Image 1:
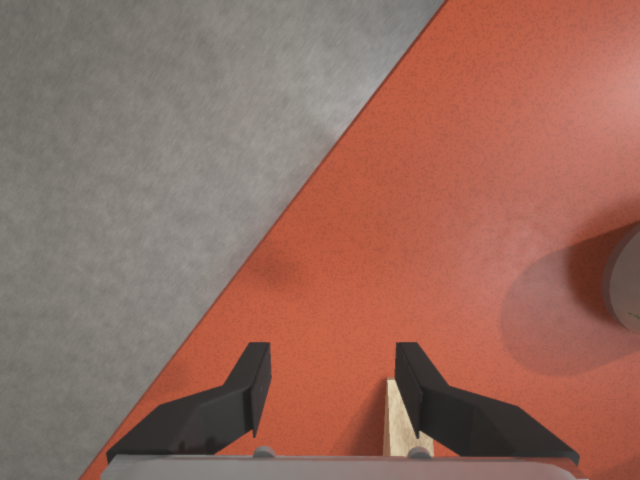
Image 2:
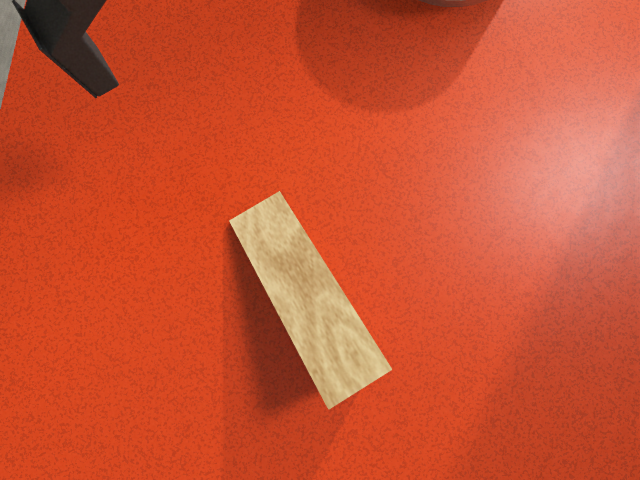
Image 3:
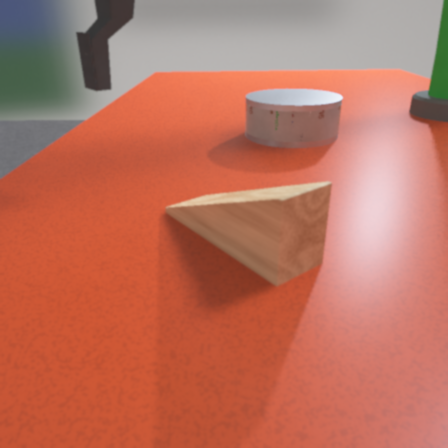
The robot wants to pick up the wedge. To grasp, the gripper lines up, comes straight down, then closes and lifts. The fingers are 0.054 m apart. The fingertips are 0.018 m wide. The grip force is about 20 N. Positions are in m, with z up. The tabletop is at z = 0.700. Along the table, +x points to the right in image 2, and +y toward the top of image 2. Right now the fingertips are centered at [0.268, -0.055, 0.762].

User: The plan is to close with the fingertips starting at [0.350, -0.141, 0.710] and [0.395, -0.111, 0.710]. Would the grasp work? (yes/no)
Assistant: yes
